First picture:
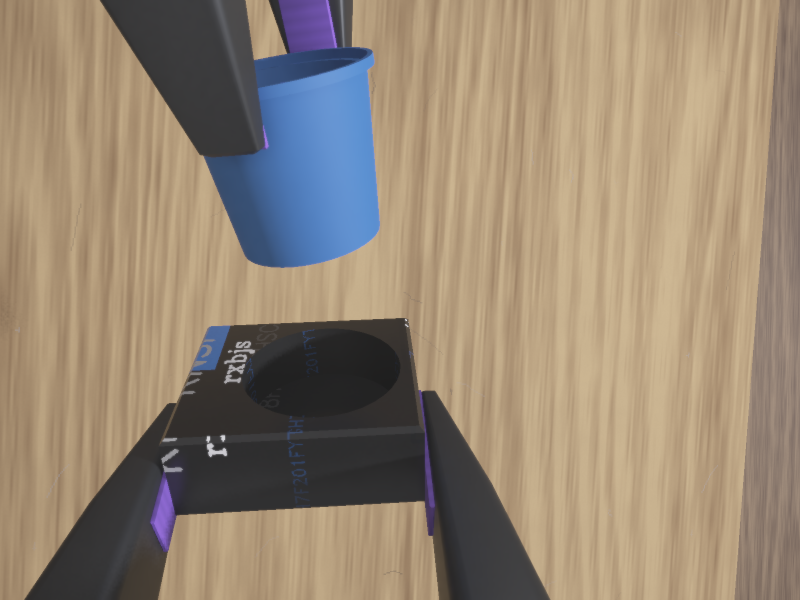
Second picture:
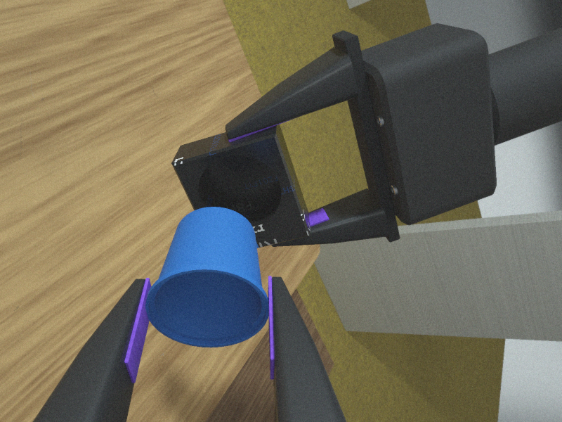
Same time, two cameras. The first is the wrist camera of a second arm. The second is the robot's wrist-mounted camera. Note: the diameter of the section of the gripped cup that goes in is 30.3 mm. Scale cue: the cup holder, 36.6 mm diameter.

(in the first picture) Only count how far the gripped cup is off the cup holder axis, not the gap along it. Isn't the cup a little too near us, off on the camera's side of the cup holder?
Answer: No
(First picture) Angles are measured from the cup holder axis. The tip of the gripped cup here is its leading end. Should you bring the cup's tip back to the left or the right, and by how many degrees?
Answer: The left, 8°
